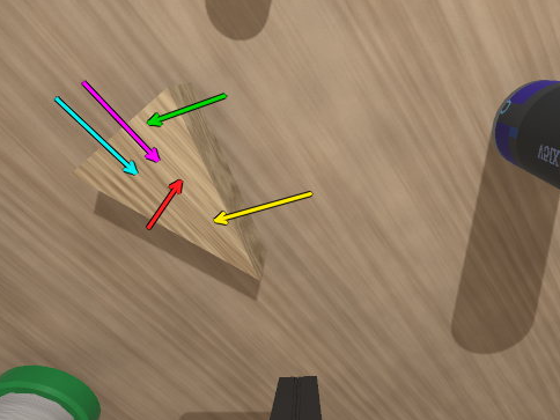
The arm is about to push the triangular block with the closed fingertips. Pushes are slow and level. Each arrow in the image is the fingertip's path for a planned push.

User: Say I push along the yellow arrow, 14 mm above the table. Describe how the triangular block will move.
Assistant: It slides, and turns clockwise by about 30° (seen from above).
